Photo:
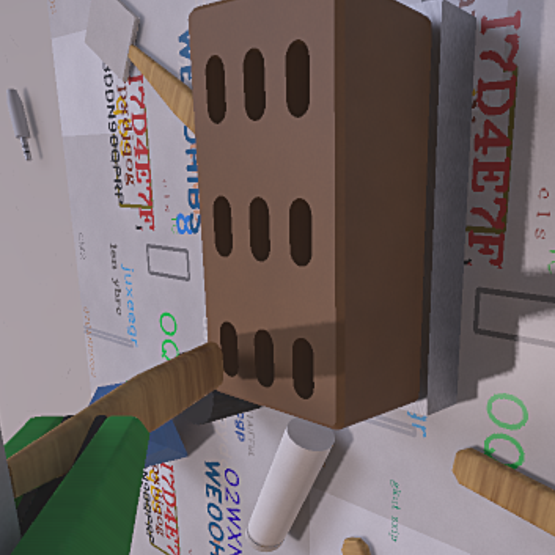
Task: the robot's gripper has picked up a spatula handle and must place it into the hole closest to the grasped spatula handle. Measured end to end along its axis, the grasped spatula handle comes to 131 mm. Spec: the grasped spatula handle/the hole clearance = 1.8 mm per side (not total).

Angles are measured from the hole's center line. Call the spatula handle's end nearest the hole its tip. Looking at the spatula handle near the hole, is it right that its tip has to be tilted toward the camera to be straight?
Yes
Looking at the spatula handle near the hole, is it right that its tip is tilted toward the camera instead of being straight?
No
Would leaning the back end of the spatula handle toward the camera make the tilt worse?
Yes
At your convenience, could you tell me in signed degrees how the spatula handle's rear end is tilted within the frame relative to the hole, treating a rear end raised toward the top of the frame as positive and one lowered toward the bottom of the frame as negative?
-8°
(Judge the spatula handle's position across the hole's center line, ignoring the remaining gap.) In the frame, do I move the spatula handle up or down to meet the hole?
up
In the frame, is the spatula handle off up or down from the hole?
down
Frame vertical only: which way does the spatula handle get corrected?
Toward the top
